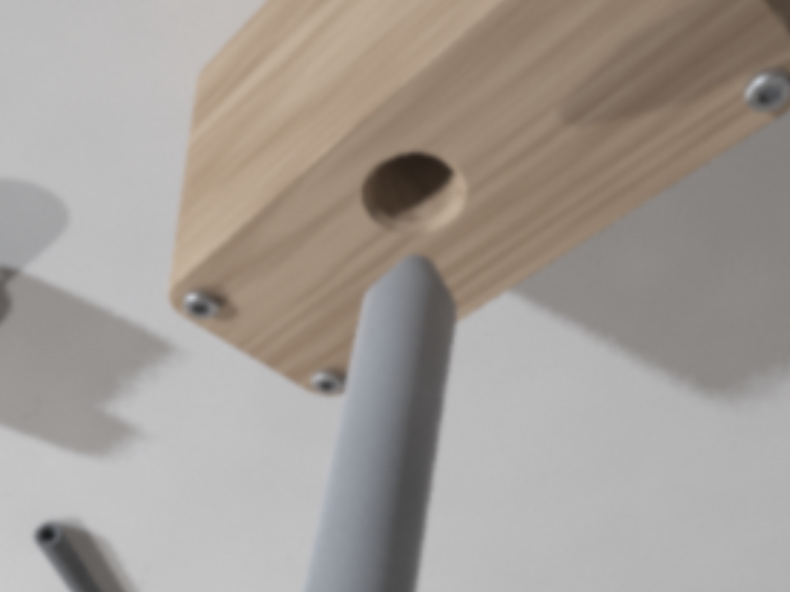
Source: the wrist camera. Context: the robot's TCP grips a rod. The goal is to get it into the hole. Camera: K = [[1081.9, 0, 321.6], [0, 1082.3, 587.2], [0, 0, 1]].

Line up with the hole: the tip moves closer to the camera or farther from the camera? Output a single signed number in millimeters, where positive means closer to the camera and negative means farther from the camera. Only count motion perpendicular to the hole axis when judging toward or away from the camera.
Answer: -1.8

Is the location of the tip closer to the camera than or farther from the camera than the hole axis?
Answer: Closer

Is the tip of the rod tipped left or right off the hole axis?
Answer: Right

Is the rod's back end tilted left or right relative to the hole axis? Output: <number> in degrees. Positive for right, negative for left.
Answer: -7

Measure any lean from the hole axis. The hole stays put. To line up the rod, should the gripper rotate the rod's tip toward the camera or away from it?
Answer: Rotate the tip 4° toward the camera.

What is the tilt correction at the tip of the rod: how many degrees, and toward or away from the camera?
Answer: 4° toward the camera

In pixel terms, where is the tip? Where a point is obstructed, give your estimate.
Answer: (417, 271)

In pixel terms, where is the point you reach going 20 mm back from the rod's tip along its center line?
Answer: (396, 385)

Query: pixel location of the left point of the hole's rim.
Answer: (369, 196)

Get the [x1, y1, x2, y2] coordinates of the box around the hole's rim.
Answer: [370, 158, 458, 227]

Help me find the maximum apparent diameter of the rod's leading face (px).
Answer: 41

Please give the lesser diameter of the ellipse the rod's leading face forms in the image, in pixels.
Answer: 32

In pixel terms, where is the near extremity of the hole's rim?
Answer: (413, 158)

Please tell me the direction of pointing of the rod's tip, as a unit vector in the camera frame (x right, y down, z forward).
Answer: [0.17, -0.84, 0.51]

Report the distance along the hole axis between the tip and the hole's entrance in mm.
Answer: 15.9 mm

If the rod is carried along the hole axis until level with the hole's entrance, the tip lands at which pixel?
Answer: (416, 183)
